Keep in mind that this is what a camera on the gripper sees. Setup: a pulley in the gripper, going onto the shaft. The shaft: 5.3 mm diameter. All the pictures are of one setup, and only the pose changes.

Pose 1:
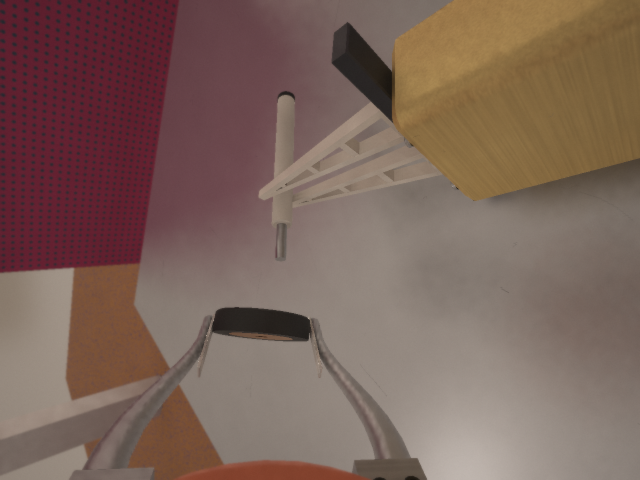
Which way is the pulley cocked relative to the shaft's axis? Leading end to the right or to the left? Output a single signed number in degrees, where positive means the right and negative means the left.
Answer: 4

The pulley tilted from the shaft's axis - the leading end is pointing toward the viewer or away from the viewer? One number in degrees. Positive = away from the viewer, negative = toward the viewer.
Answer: -6

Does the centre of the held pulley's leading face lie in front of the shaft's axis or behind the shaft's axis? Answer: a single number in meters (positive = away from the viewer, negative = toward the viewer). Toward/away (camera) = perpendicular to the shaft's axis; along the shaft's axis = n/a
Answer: -0.0012

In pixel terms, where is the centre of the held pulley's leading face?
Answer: (263, 315)

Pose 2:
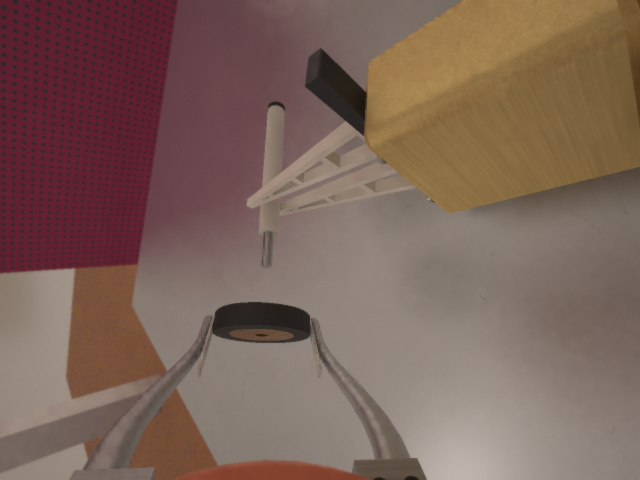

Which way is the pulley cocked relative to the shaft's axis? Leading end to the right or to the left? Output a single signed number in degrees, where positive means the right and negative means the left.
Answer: 1

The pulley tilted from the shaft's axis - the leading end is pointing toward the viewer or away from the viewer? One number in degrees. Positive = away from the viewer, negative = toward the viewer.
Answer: 0

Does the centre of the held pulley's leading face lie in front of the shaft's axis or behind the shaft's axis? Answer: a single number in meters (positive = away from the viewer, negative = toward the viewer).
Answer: -0.0087

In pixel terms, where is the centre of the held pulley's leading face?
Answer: (263, 314)
